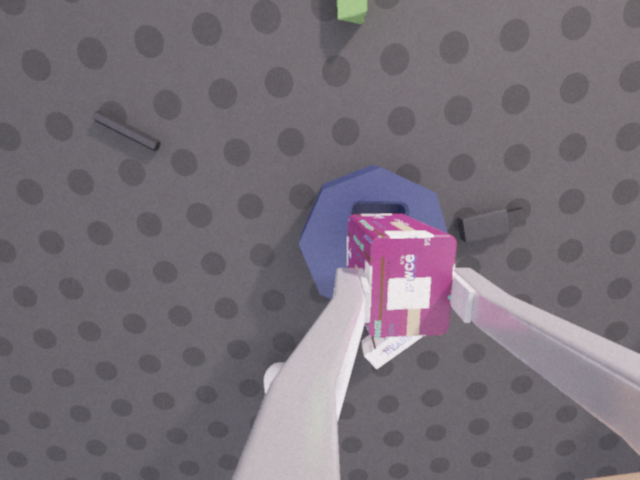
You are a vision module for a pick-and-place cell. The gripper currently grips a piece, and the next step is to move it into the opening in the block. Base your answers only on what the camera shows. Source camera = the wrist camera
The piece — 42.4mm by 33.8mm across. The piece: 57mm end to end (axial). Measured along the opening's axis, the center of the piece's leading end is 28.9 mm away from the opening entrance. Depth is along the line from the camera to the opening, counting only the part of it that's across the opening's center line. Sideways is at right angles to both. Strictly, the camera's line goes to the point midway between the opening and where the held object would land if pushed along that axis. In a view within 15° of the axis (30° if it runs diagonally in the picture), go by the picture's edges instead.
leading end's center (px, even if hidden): (376, 250)
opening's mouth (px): (377, 236)
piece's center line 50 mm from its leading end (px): (405, 282)
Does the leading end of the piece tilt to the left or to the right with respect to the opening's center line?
left
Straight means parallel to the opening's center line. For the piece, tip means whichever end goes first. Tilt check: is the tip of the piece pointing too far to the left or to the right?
left
